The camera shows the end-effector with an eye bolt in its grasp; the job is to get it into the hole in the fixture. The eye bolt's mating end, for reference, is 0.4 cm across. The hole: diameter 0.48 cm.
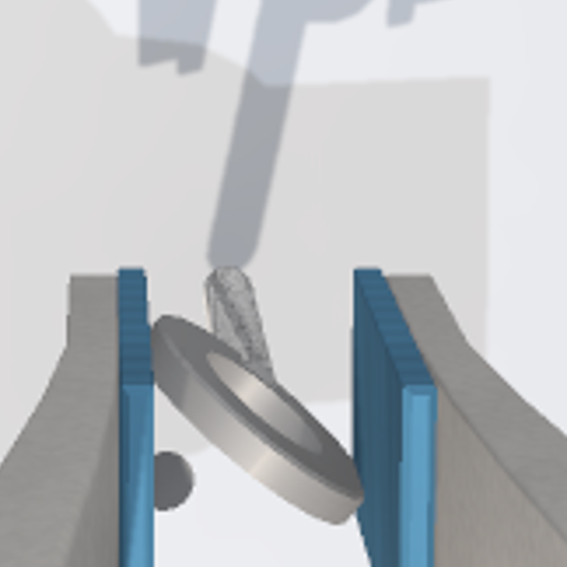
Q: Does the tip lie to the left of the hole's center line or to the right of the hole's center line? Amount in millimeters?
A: right, 4 mm
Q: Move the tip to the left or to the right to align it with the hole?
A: left
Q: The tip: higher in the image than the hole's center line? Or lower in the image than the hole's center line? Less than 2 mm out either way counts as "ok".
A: higher
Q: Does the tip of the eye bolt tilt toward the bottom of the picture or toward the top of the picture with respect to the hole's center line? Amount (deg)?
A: up, 2°
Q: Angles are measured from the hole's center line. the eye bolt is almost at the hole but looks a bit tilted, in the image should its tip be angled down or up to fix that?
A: its tip should be angled down.
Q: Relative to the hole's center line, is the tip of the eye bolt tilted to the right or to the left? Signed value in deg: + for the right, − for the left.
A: 13
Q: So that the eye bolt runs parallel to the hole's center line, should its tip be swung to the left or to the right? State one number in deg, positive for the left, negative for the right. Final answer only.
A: 13
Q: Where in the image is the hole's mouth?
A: x=165, y=481
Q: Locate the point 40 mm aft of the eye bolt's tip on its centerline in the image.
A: x=260, y=454
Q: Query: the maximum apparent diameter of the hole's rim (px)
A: 61 px
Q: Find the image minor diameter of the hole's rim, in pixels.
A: 56 px
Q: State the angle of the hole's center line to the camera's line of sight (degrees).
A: 22°
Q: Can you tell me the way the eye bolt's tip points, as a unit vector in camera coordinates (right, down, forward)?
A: [0.00, -0.12, 0.99]
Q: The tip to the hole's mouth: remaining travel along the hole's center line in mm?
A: 3 mm
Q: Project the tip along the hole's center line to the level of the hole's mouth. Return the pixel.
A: x=217, y=282
